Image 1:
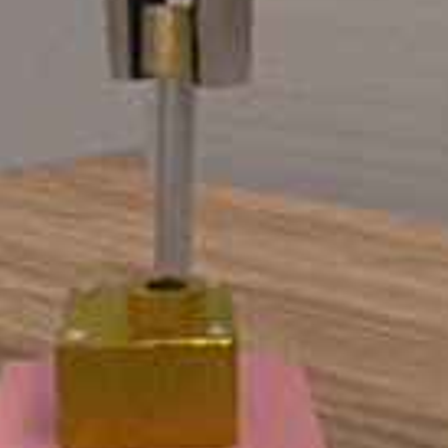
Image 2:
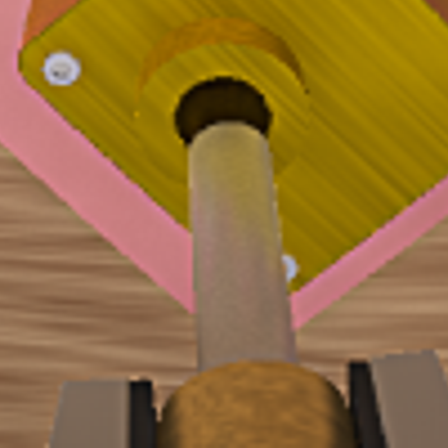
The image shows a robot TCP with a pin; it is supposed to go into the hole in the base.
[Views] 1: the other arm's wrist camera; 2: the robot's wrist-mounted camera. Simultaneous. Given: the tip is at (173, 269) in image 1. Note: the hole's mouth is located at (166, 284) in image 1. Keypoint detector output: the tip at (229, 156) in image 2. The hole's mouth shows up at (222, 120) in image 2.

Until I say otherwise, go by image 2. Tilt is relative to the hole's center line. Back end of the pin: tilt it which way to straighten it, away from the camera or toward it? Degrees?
Toward the camera, 4°

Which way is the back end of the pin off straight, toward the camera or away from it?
Away from the camera, by 4°.

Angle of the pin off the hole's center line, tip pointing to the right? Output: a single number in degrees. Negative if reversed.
0

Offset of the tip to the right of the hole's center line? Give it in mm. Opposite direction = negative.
0.4

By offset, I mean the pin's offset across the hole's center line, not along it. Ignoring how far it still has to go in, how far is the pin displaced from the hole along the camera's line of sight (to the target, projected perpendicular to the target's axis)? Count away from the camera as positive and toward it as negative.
+3.7 mm

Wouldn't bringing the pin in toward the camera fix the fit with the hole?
Yes
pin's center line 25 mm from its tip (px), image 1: (175, 178)
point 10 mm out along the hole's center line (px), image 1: (165, 248)
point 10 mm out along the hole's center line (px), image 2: (225, 155)
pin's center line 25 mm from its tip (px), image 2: (239, 268)
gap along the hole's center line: 3.4 mm
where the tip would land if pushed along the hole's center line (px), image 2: (228, 144)
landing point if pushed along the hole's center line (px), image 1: (173, 281)

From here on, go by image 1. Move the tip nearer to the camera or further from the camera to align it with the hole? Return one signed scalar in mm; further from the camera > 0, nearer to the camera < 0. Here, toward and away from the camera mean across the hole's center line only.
-3.2

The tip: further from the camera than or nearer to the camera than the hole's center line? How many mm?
further, 3.2 mm
